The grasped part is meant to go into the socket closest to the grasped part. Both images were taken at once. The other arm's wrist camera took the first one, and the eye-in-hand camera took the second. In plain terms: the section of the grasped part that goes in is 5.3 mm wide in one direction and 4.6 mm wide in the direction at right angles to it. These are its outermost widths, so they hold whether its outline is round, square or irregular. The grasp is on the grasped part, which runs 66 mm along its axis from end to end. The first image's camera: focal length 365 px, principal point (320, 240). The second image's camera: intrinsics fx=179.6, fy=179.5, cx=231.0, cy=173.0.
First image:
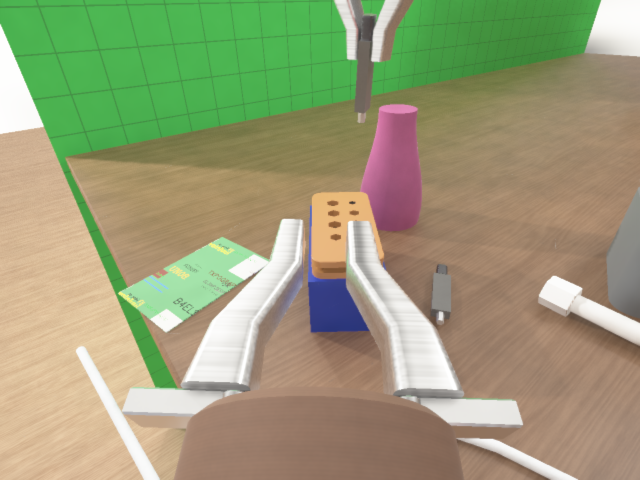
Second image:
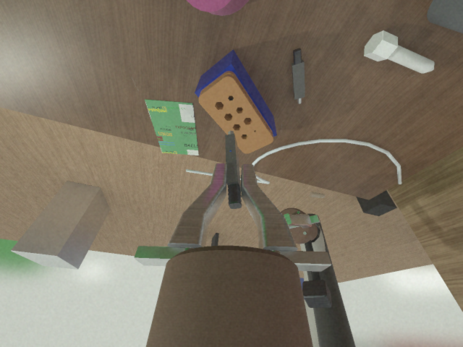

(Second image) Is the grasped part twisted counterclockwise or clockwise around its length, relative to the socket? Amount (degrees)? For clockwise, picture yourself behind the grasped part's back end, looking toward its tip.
Can't tell exactly from this view: probably between 40° clockwise and 9° counterclockwise. I'd look again from closer, or from another side.
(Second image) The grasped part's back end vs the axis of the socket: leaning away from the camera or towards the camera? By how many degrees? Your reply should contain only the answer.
away, 4°
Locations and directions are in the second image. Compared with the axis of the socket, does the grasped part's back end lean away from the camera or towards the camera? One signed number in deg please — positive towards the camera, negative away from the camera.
-4
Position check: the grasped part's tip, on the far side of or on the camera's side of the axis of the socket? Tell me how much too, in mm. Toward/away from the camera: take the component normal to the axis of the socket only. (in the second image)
camera's side, 3.7 mm
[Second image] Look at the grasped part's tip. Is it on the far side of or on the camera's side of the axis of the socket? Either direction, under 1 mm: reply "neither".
camera's side
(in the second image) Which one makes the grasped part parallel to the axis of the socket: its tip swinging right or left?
right
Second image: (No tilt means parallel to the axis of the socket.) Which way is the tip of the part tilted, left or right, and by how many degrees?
Left, 6 degrees
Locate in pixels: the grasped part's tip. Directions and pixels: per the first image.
(361, 121)
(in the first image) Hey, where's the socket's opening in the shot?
(352, 202)
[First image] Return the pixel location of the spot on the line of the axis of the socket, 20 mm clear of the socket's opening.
(353, 179)
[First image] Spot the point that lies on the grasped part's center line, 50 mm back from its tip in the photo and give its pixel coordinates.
(367, 43)
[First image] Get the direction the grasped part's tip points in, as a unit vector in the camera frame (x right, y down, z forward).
[0.00, 0.77, 0.63]
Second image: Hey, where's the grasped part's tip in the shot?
(231, 132)
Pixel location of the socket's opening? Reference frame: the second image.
(230, 98)
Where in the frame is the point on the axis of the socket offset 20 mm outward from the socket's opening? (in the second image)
(229, 108)
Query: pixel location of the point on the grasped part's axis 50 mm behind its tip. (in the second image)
(234, 184)
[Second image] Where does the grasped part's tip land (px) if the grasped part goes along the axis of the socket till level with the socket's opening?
(234, 95)
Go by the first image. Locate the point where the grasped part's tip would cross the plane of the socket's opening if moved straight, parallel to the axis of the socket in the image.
(358, 202)
